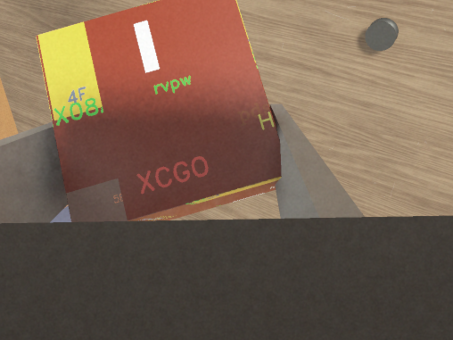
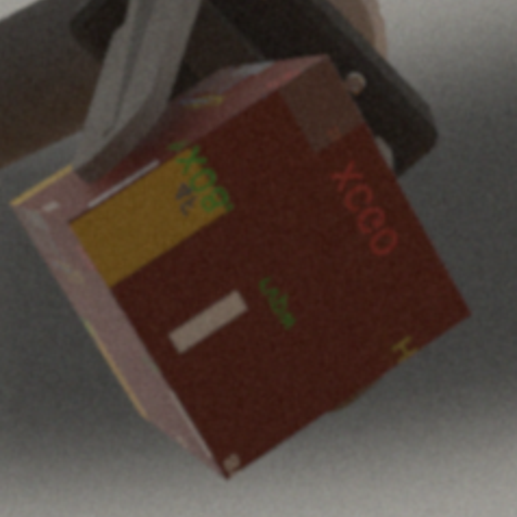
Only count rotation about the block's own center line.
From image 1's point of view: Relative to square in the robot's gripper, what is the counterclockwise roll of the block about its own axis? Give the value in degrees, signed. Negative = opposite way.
14.7

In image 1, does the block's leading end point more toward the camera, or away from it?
Away
